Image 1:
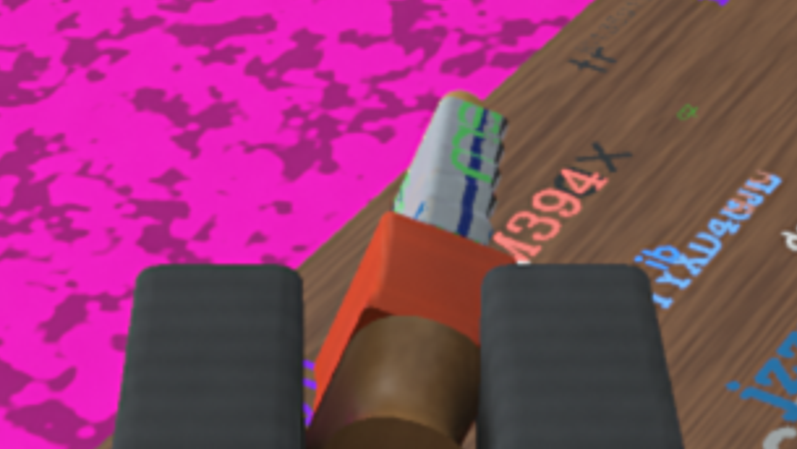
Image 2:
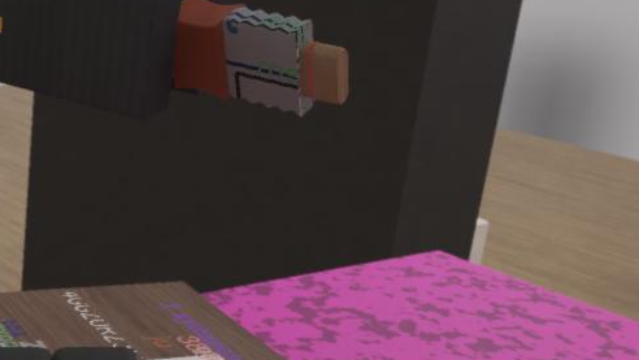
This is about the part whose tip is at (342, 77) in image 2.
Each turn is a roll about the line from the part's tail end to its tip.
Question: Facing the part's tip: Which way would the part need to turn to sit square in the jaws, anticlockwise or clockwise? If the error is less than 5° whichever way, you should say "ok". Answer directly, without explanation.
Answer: Clockwise
